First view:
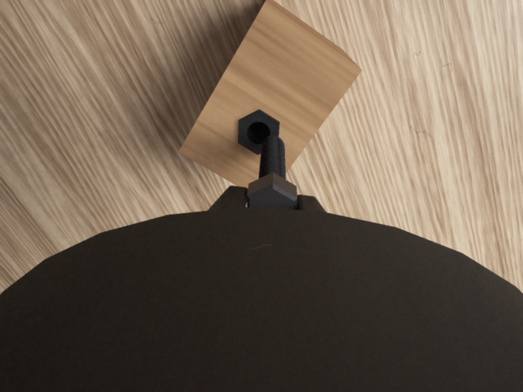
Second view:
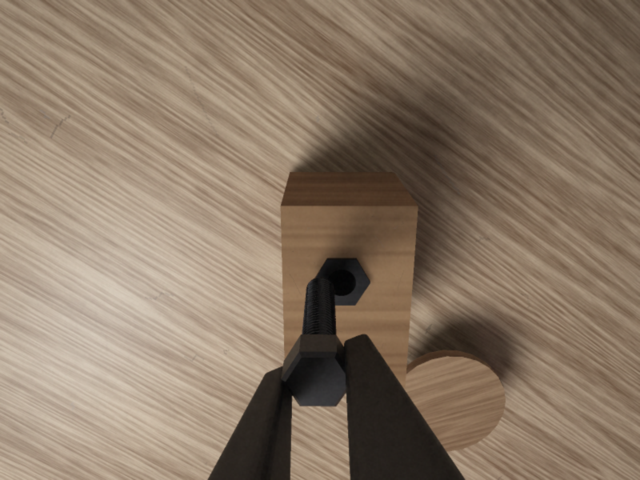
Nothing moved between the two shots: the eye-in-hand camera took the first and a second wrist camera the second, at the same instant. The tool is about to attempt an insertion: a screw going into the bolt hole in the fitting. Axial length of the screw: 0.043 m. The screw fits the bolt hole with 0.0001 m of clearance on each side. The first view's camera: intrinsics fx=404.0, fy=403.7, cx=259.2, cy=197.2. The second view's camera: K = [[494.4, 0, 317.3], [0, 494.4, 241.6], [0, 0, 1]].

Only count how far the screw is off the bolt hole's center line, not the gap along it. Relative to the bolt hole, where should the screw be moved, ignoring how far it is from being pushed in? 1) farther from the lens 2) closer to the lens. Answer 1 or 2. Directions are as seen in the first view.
2
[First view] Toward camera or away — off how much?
3 mm away from the camera.
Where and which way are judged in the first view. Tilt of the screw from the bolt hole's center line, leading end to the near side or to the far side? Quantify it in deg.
1° to the near side
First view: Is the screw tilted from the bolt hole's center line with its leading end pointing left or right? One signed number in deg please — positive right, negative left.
0
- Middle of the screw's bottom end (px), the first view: (273, 146)
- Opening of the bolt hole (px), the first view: (258, 133)
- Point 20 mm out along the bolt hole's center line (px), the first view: (255, 154)
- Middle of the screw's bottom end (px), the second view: (320, 289)
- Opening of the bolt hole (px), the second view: (341, 282)
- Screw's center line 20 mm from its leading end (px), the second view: (319, 324)
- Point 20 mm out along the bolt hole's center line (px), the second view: (345, 316)
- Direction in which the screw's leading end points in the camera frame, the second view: [0.01, -0.32, 0.95]
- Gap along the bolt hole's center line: 4 mm
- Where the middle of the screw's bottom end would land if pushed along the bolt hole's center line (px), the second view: (320, 283)
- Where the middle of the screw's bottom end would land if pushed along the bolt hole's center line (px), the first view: (273, 141)
